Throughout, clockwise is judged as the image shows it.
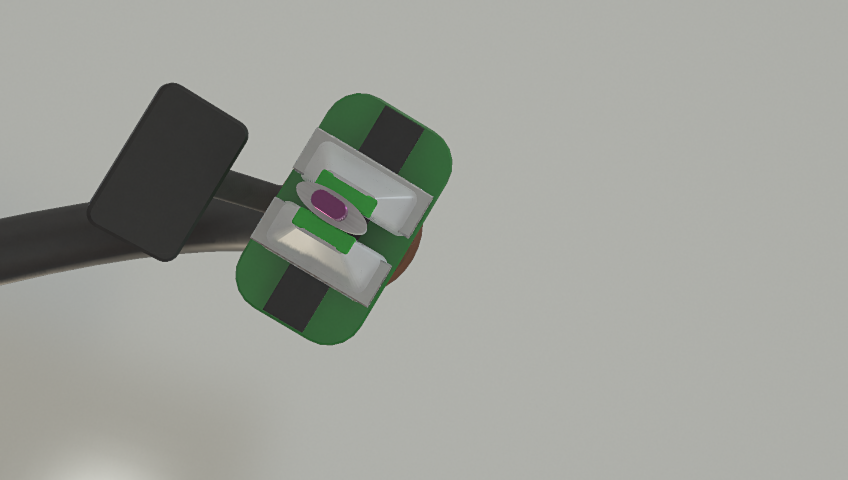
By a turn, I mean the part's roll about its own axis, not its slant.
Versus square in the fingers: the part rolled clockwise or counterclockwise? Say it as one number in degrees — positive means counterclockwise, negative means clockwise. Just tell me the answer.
-3
